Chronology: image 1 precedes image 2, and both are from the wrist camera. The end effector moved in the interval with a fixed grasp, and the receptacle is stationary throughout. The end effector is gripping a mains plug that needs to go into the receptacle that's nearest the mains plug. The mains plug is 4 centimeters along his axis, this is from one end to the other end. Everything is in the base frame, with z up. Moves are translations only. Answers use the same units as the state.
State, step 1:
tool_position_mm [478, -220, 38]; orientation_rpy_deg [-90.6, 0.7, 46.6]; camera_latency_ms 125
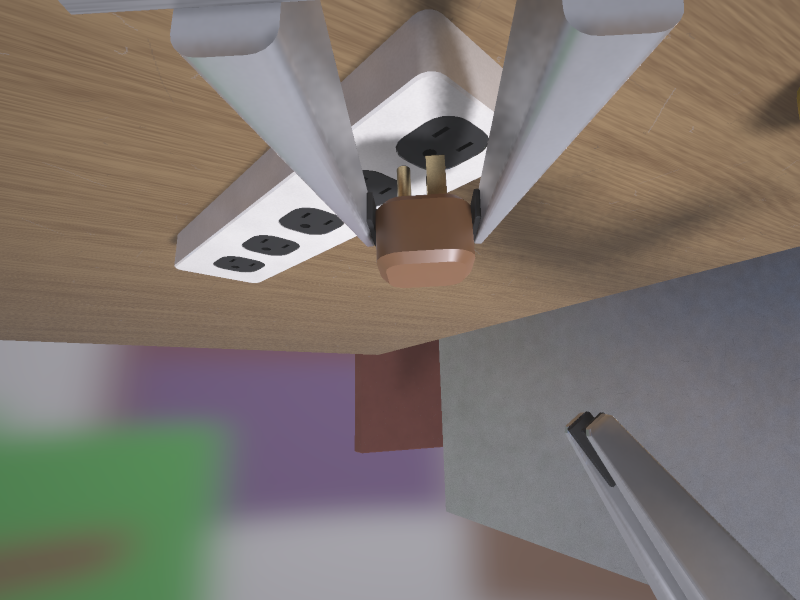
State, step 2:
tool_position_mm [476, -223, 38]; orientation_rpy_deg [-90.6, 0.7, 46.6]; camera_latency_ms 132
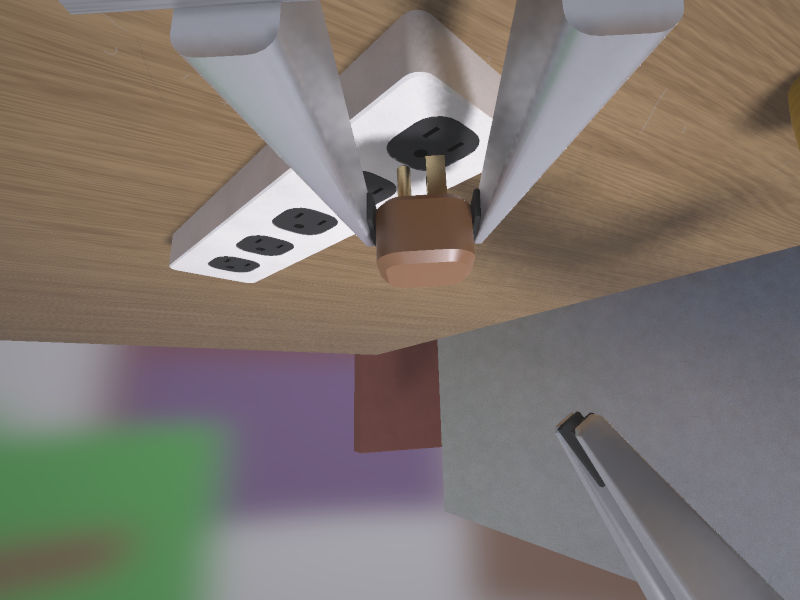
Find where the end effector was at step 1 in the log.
[478, -220, 38]
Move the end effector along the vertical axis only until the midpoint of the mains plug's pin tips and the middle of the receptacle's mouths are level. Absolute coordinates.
[476, -223, 30]
